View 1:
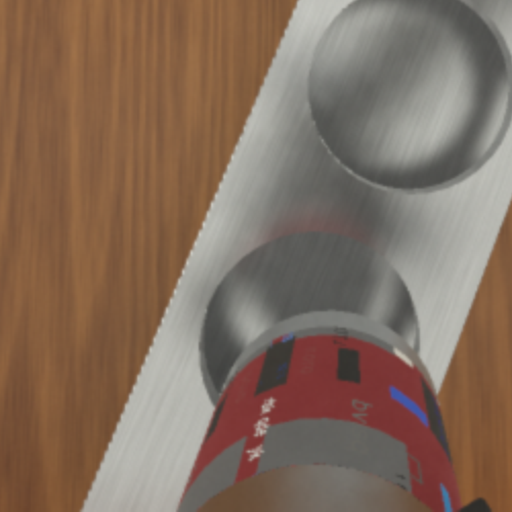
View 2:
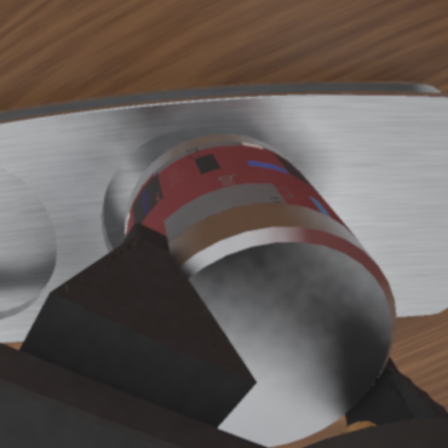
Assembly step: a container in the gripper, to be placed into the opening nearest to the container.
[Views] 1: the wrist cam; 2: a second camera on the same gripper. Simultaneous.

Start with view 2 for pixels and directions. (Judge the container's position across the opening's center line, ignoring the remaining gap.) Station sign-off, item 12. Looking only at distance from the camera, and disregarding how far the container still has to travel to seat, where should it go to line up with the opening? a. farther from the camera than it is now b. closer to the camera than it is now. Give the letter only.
a
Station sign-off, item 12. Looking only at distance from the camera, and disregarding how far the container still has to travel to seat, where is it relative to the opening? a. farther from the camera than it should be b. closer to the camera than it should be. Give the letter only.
b
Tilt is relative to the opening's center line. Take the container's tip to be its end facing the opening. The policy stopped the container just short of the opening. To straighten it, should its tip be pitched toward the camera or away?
Its tip should be pitched away from the camera.
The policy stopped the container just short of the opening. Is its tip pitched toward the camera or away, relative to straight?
Its tip is pitched toward the camera.
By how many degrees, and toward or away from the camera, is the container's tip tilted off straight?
4 degrees, toward the camera.
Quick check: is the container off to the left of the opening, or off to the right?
It's off to the right.
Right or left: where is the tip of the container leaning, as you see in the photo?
left
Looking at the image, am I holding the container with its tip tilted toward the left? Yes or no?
Yes
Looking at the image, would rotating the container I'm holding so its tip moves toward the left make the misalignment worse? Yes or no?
Yes
